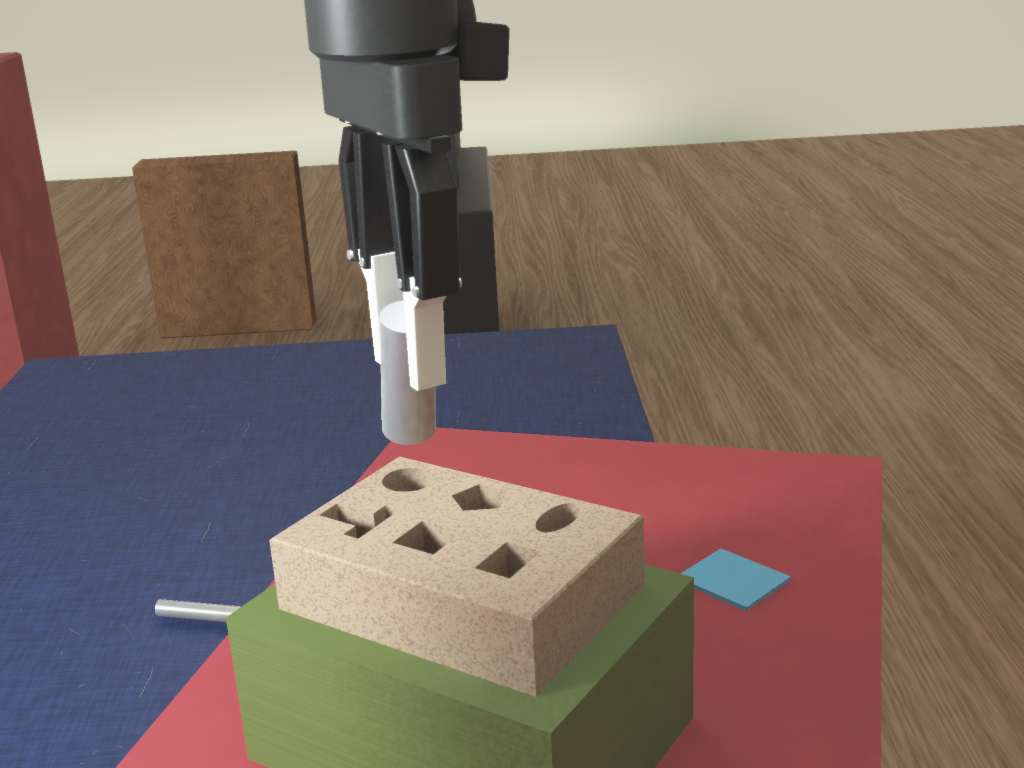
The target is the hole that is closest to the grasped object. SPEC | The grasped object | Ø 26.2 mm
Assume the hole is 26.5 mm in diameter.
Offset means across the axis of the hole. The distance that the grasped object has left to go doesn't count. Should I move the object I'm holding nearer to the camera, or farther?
I should move it farther.
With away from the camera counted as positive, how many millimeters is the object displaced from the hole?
-4.1 mm
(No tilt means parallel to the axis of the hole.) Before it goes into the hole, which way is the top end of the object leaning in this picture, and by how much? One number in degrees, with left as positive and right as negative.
-3.7°
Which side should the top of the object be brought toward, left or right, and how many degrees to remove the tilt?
Left, 3.7°
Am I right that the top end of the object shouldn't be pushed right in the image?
Yes
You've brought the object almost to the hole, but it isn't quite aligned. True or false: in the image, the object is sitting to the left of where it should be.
False
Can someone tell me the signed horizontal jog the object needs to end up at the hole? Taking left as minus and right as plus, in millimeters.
-2.5 mm
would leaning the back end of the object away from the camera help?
yes
